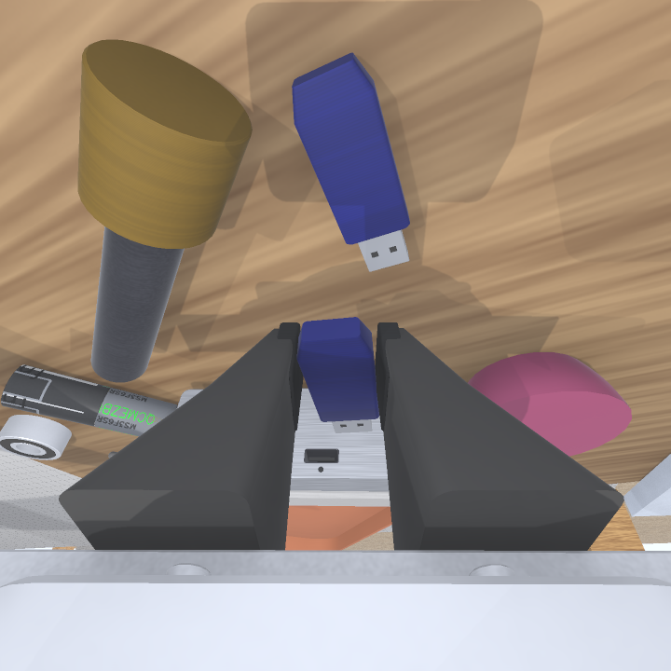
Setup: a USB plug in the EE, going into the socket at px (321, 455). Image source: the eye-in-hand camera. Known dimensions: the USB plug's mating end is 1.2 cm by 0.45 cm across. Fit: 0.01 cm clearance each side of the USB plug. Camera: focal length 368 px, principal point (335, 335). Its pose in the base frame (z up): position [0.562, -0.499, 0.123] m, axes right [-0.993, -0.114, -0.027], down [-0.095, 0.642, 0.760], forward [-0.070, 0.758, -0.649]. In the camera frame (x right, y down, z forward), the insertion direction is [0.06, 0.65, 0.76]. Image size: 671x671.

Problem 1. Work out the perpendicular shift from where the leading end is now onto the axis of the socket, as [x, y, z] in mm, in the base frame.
[12.2, 2.1, 0.8]
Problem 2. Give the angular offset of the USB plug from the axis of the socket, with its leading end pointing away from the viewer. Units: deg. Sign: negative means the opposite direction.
1
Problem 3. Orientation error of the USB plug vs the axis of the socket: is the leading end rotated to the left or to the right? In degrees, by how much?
Right, 5 deg
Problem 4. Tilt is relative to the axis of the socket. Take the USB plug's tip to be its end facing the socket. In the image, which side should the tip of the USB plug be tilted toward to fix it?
Left
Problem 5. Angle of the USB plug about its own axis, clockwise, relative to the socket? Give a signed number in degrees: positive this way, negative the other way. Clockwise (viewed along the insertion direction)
-1
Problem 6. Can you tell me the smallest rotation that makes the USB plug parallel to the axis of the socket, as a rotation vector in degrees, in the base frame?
[2, 0, -5]
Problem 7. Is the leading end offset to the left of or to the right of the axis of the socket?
Right
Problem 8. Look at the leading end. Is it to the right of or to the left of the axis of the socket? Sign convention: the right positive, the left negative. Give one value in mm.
12
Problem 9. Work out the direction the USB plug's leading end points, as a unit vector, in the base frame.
[-0.25, 0.97, -0.04]
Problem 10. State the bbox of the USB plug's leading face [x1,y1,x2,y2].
[335, 418, 372, 433]
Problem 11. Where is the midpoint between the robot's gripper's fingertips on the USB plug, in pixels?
(338, 349)
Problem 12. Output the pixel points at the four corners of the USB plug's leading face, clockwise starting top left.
(335, 420), (371, 418), (372, 431), (335, 433)
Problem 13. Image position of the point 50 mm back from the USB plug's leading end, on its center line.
(330, 330)
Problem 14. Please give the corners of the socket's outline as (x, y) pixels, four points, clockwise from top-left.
(305, 449), (338, 449), (337, 462), (304, 462)
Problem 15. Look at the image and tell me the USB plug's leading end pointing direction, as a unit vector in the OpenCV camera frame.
[0.14, 0.62, 0.77]
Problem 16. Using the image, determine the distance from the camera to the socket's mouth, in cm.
14.5 cm
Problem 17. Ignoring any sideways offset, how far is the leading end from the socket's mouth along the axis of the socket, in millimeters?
22 mm
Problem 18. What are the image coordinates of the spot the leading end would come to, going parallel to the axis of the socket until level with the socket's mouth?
(354, 453)
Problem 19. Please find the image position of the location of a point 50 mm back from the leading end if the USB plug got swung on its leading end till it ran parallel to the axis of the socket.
(349, 323)
